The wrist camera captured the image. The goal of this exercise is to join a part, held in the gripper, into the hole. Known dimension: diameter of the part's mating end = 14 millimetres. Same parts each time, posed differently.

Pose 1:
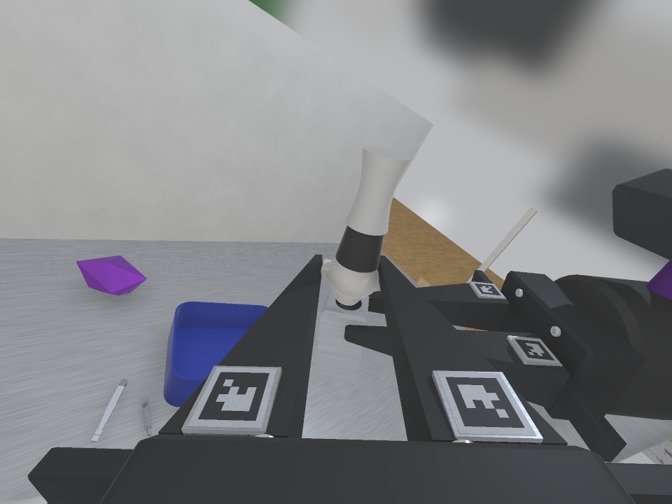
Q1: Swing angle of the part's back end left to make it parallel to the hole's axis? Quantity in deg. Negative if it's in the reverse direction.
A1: +6.1
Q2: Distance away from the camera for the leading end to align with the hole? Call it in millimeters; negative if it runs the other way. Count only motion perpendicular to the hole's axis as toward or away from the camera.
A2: +8.0
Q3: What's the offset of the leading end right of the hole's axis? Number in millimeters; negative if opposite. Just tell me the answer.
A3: -1.5
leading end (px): [346, 298]

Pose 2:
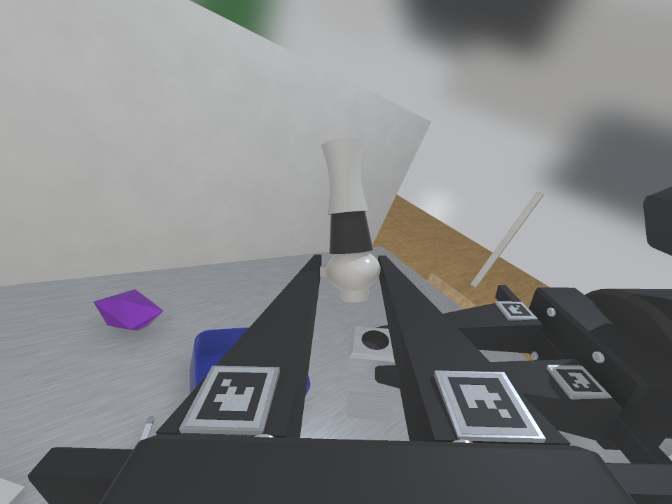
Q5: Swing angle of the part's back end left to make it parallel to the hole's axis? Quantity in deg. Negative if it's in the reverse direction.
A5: -7.8
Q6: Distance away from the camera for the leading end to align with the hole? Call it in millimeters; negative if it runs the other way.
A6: +3.7
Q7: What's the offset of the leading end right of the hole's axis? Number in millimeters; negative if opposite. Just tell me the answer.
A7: -11.6
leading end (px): [355, 299]

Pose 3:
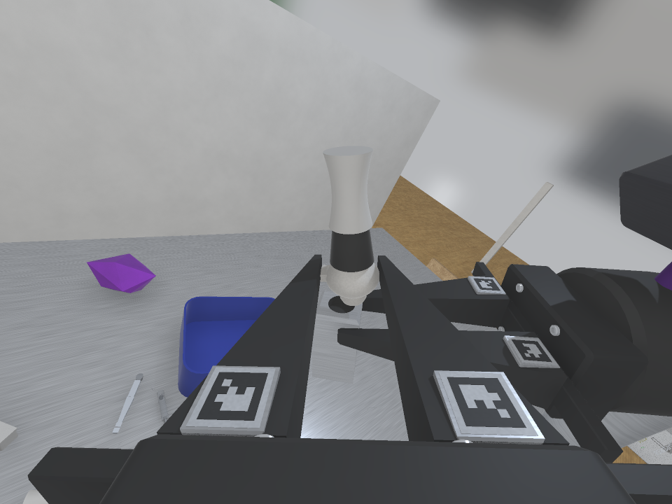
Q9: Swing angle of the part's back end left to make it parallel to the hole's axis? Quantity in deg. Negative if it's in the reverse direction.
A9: -5.9
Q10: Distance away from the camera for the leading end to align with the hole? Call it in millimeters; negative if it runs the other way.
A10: +4.6
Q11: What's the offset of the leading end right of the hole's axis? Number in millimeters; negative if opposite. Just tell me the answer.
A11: +6.1
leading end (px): [353, 298]
